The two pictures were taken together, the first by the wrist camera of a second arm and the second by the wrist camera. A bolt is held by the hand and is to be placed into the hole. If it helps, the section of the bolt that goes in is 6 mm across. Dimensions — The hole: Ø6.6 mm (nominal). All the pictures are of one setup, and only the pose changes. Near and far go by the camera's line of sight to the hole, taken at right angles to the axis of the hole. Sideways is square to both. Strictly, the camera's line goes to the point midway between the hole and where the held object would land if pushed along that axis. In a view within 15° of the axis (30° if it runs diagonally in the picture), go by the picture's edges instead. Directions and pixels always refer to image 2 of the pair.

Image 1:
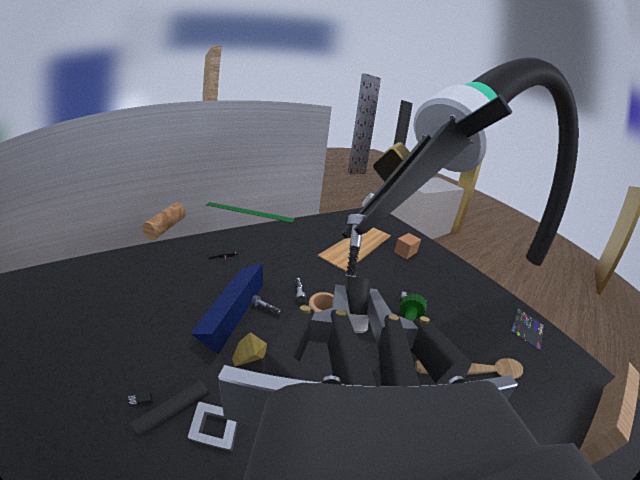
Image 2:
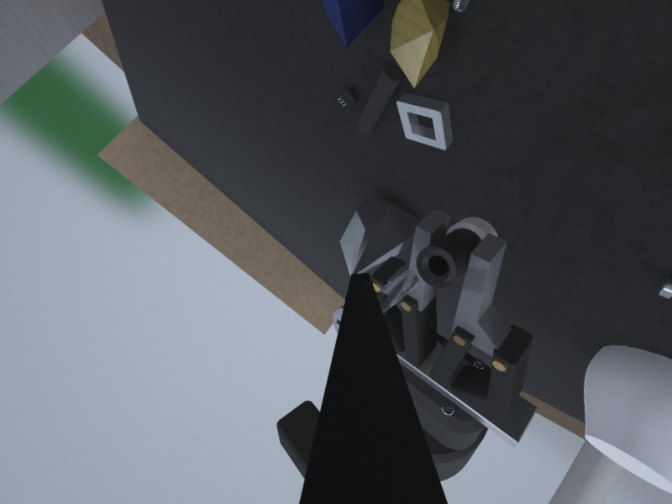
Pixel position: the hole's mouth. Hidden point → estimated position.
(435, 267)
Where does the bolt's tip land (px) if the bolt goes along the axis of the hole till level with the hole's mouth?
(411, 278)

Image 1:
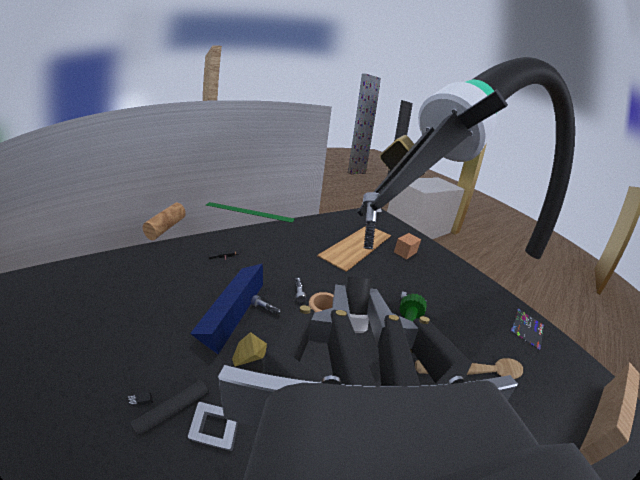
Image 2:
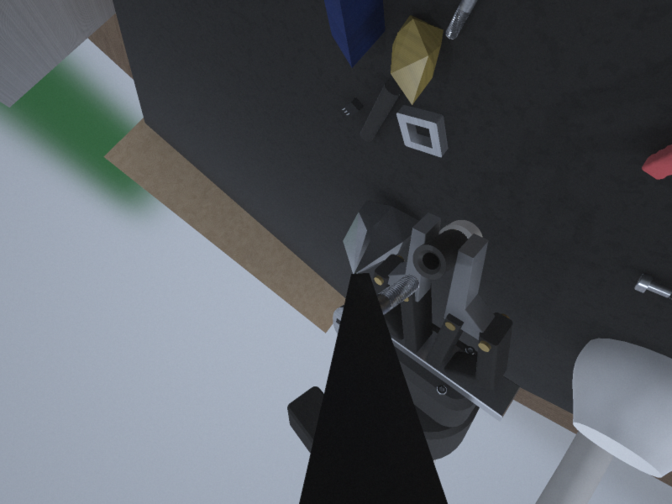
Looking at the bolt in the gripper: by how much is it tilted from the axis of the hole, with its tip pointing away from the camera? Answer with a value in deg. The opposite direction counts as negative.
0
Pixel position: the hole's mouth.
(428, 262)
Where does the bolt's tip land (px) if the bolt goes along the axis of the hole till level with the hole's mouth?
(437, 264)

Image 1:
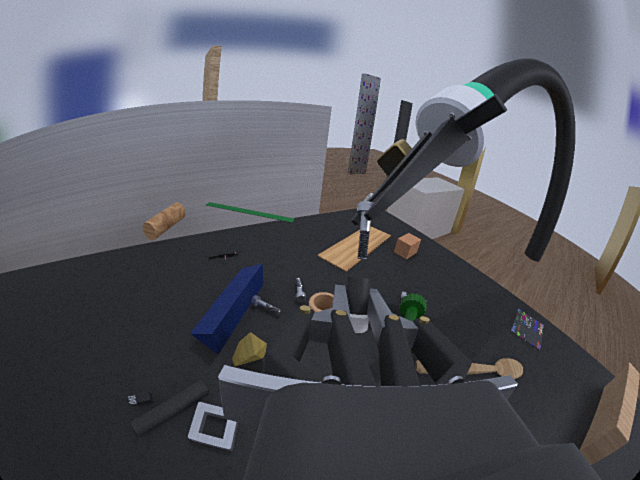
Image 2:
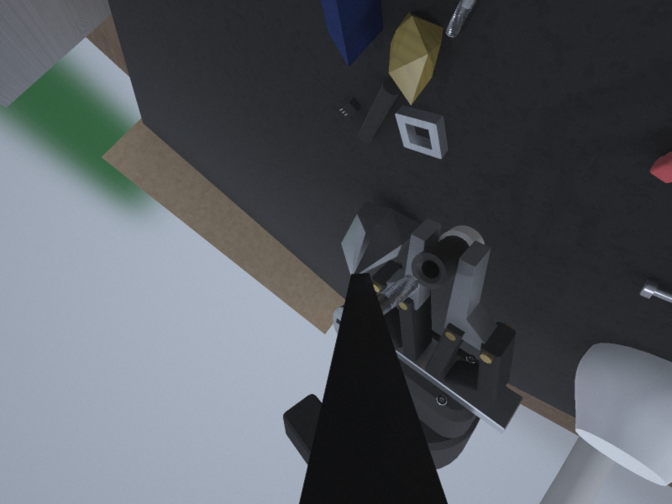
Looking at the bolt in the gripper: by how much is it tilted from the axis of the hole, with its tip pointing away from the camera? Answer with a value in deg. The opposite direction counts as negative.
0
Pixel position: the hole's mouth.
(428, 270)
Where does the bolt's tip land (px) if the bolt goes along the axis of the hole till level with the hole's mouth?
(428, 270)

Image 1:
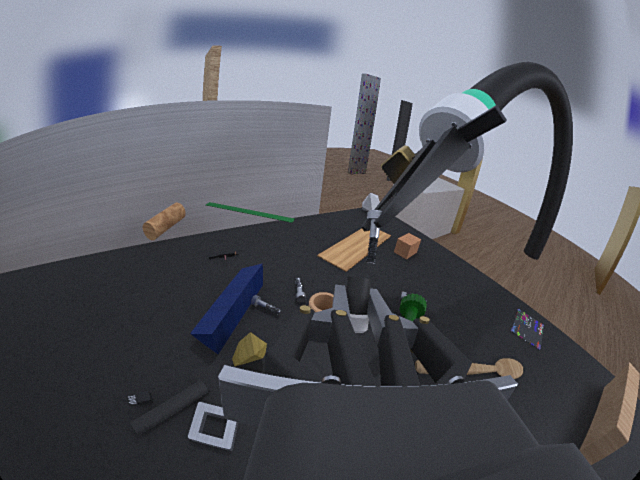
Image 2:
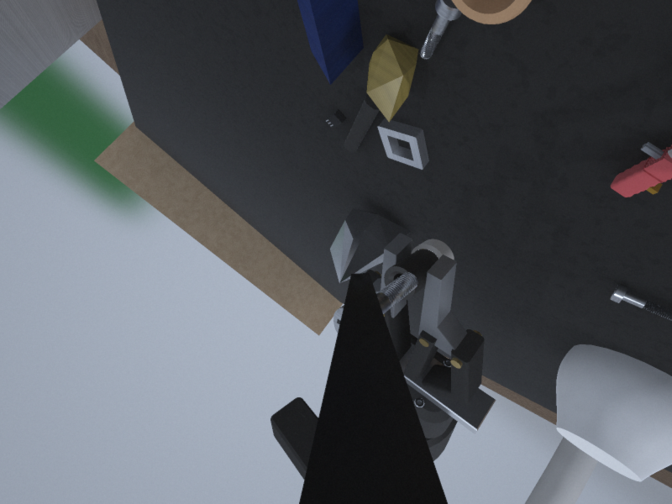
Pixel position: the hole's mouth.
(399, 283)
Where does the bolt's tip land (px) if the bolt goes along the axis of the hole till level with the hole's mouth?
(424, 269)
